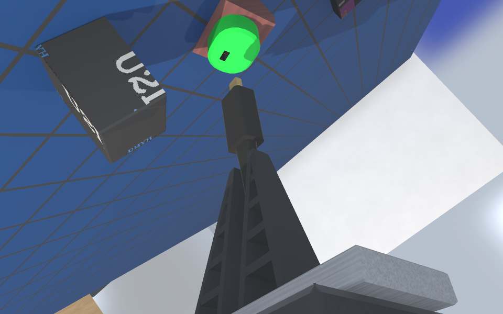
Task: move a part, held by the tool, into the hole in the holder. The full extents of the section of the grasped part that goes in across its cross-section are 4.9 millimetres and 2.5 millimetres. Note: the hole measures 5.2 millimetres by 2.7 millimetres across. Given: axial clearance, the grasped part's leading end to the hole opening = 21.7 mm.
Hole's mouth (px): (224, 55)
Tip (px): (234, 81)
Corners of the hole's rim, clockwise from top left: (224, 50), (230, 52), (224, 61), (219, 59)
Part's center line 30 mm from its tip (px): (245, 145)
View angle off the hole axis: 38°
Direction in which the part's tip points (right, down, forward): [-0.15, -0.85, 0.50]
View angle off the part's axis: 48°
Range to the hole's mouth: 17.0 cm
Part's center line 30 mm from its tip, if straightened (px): (238, 141)
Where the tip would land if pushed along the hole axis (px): (232, 46)
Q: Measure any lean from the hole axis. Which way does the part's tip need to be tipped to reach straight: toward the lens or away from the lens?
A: Away from the lens, by 6°.
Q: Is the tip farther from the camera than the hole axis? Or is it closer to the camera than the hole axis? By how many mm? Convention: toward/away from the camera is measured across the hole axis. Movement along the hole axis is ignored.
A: Closer, 5.0 mm
